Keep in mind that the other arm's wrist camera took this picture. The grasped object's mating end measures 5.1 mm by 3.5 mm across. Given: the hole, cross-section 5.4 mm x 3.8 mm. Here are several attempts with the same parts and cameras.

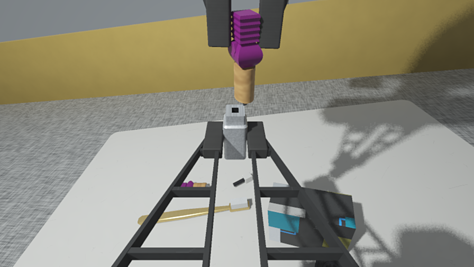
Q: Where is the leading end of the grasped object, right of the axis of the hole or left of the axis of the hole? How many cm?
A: 0.5 cm right

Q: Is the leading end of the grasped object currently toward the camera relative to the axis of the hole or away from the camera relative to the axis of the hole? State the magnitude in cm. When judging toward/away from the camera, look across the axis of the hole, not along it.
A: 0.2 cm away

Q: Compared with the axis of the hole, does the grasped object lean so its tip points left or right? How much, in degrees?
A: 1° right

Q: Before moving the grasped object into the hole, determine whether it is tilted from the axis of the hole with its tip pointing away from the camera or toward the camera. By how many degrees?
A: 4° away
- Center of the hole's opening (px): (235, 110)

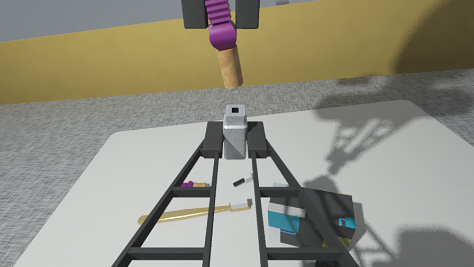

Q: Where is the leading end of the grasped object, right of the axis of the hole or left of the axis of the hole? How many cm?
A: 0.0 cm

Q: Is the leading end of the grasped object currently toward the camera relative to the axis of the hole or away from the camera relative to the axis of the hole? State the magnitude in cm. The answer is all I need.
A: 0.2 cm away

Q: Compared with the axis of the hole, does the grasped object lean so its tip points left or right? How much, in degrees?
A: 11° right

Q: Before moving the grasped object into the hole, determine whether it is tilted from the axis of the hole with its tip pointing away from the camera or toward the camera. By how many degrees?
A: 2° toward
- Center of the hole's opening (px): (235, 110)

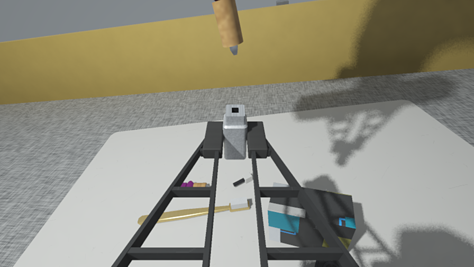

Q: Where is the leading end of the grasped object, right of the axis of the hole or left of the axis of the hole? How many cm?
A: 0.0 cm

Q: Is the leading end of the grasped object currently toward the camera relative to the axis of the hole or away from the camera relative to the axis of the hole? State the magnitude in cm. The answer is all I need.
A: 0.3 cm away

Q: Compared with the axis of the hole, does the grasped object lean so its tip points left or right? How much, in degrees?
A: 13° right

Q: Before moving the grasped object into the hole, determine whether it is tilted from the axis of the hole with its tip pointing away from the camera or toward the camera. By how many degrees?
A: 6° toward
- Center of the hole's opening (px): (235, 110)

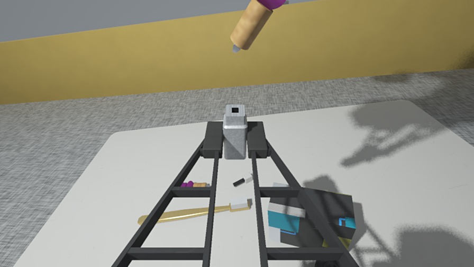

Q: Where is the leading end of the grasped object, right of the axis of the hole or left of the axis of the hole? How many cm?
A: 0.1 cm left

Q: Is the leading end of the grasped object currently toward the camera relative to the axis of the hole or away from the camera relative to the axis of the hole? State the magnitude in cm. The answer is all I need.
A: 0.1 cm away

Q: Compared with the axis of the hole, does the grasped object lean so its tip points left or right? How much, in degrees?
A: 32° left

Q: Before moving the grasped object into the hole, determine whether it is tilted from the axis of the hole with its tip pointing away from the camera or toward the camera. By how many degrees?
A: 6° away
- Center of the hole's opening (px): (235, 110)

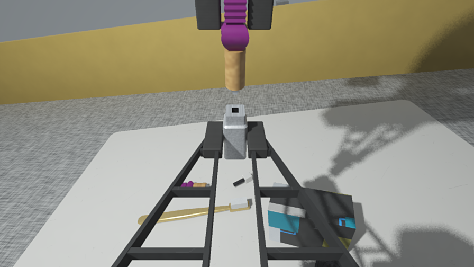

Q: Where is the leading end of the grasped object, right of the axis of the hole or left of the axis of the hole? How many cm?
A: 0.0 cm

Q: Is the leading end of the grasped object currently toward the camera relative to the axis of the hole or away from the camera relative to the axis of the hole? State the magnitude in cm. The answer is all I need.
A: 0.0 cm

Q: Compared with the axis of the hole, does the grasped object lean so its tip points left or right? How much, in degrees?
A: 0°

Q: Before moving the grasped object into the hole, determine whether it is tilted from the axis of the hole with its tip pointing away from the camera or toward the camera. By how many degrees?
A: 0°
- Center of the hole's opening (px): (235, 110)

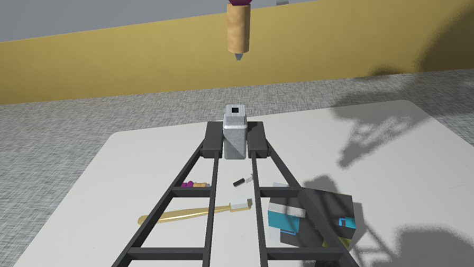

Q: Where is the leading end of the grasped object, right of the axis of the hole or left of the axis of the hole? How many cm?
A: 0.1 cm right

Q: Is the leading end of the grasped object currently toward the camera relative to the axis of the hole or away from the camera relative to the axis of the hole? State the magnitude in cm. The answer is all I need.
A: 0.1 cm away

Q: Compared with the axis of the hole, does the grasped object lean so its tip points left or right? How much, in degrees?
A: 0°

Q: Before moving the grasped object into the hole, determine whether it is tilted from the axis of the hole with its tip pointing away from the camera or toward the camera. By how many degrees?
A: 1° away
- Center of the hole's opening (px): (235, 110)

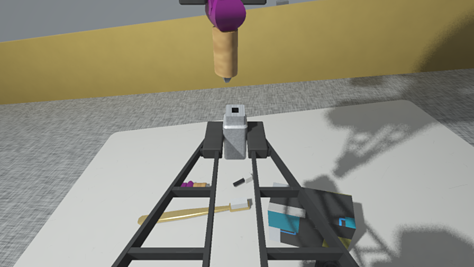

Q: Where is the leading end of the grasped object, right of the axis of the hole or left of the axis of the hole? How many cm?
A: 0.4 cm left

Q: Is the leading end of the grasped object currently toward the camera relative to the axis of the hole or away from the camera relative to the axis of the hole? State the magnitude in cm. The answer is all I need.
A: 0.7 cm toward

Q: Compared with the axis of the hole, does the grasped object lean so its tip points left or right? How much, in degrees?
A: 0°

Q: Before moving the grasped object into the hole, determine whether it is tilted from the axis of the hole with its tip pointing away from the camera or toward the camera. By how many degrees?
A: 2° away
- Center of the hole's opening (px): (235, 110)

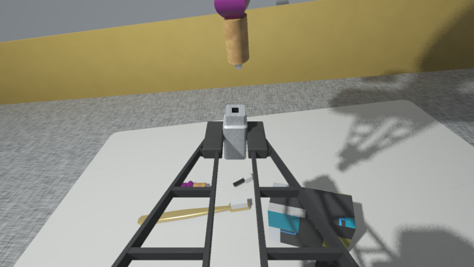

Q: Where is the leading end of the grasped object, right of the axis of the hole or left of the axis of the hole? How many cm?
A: 0.2 cm right

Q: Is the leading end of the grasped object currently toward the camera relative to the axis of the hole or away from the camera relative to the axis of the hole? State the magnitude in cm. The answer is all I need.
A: 0.0 cm

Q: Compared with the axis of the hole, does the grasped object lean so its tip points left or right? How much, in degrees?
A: 6° right

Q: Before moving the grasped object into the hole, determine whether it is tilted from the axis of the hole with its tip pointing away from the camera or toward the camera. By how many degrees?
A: 5° away
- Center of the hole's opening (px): (235, 110)
